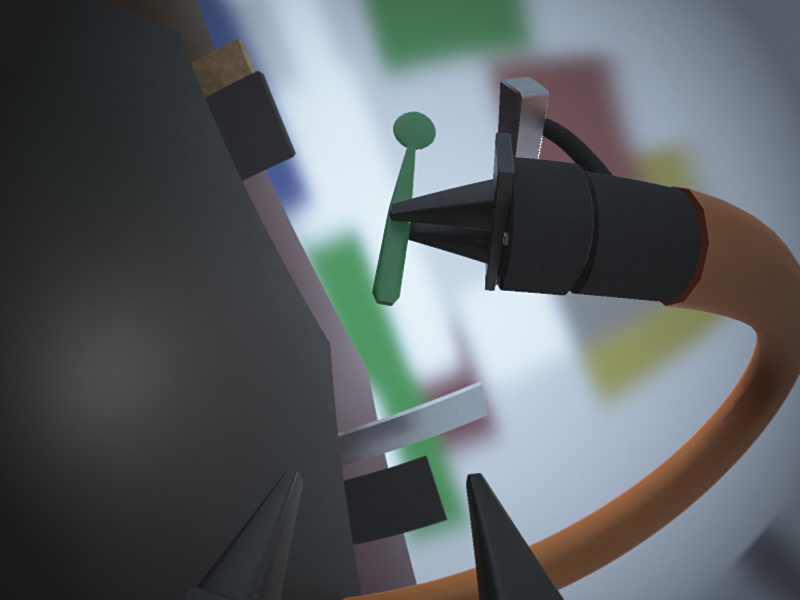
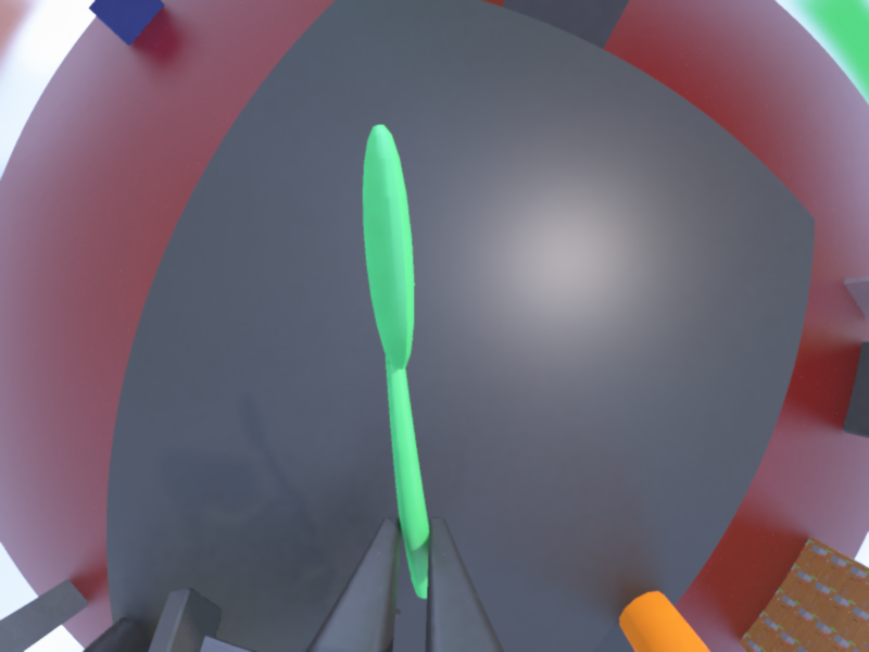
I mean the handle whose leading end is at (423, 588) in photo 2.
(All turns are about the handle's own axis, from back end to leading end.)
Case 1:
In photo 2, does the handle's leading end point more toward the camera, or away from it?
Away
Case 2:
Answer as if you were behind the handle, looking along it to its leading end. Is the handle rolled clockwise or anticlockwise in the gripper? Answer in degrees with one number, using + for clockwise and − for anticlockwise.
-19
